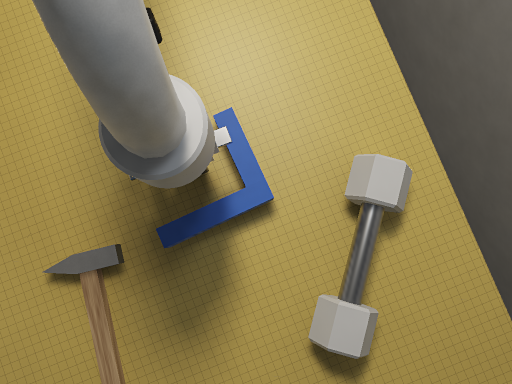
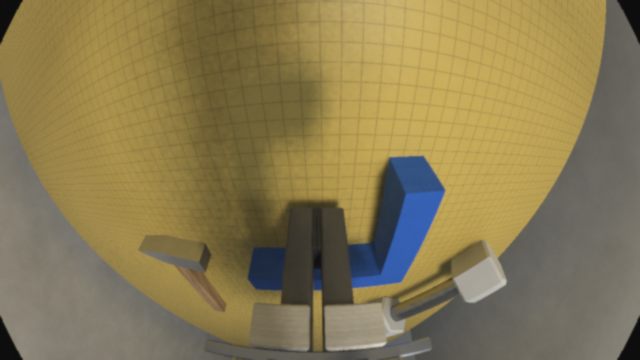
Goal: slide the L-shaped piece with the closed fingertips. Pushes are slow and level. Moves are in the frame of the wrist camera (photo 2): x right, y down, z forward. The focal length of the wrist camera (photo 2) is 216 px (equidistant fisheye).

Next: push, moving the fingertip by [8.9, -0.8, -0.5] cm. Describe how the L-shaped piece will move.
It slides, and turns clockwise by about 25° (seen from above).

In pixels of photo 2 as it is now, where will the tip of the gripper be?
[449, 204]

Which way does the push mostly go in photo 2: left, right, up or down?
right

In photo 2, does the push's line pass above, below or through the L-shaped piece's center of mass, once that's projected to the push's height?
Above it

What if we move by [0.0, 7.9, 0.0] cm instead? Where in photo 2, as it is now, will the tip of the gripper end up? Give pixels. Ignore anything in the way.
[317, 324]
